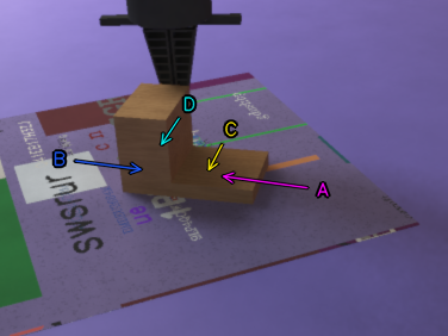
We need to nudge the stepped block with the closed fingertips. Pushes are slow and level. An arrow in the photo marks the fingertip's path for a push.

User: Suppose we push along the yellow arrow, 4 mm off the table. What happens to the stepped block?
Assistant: It slides, and turns clockwise by about 25° (seen from above).
